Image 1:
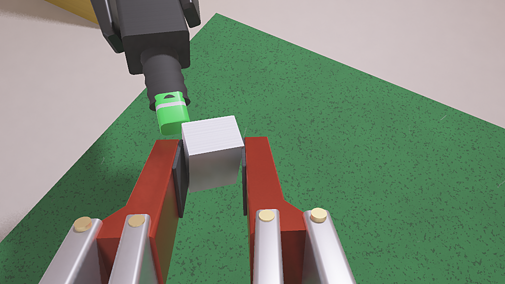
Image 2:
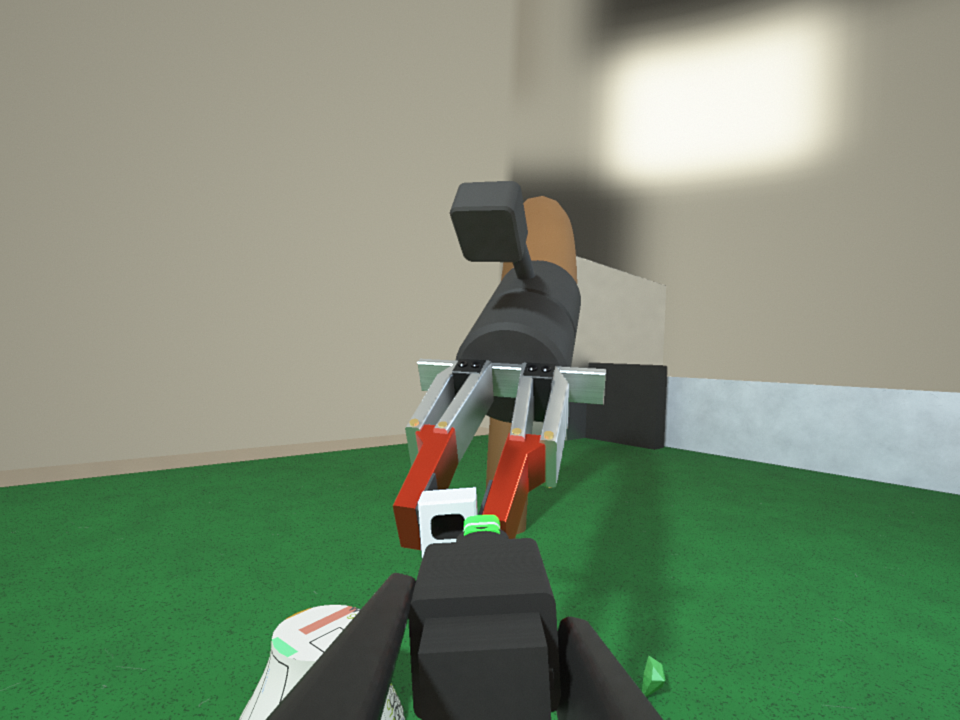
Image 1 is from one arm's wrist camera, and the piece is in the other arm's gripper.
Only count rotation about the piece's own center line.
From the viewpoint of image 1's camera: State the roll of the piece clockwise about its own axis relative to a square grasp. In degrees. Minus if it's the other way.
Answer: 17
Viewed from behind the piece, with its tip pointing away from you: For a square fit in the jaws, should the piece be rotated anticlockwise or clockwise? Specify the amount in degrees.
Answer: Clockwise, 17°
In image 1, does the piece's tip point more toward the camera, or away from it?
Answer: Toward
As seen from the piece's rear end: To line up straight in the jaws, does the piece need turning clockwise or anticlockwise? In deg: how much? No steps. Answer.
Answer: Clockwise, 17°
